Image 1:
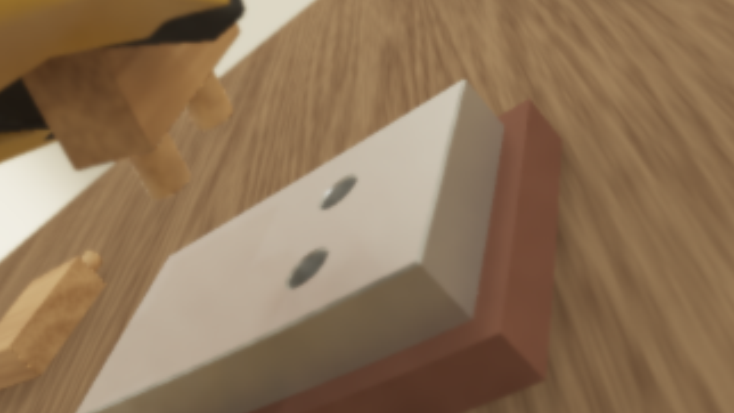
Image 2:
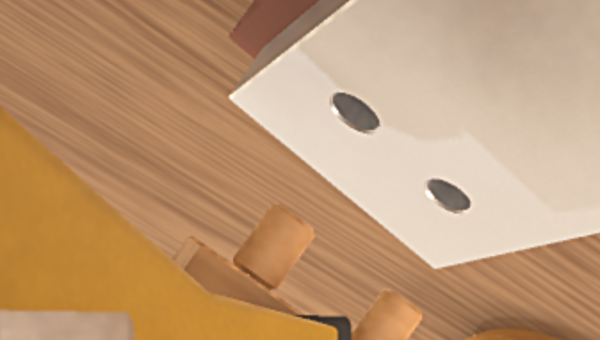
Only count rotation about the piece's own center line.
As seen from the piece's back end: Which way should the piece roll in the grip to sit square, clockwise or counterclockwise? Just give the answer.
clockwise
